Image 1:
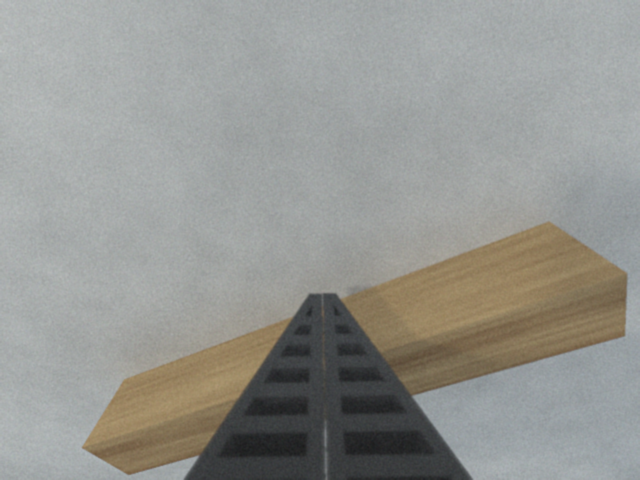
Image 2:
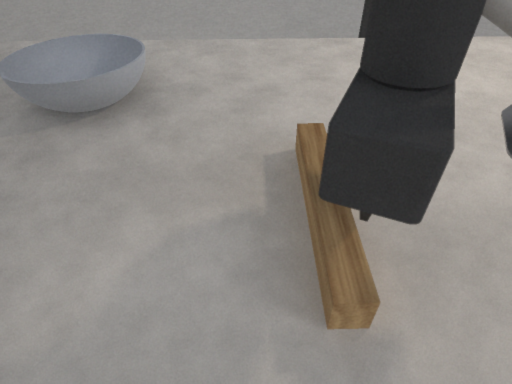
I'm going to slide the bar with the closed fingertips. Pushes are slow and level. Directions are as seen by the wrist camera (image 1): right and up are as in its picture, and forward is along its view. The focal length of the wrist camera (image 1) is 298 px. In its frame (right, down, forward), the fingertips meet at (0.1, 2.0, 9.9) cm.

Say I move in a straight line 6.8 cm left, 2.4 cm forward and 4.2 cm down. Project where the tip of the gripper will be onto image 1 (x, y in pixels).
(158, 390)

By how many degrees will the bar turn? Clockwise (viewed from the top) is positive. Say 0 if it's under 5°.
0
